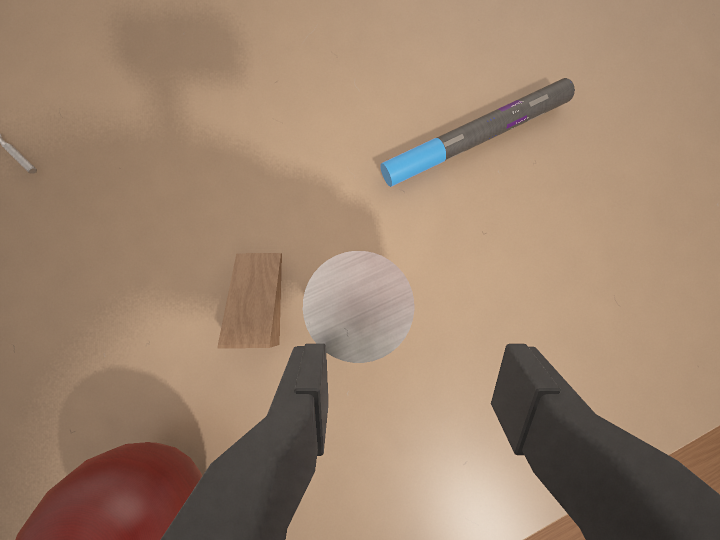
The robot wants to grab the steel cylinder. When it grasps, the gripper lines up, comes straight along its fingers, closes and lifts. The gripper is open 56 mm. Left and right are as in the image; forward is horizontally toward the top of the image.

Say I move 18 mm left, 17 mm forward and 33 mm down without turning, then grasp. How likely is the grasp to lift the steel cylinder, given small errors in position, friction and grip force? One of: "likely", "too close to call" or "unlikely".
likely

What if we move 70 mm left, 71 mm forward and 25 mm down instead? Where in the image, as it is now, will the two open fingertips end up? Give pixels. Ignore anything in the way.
(176, 197) and (303, 198)

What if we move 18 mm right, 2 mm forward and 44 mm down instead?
(374, 355) and (493, 356)
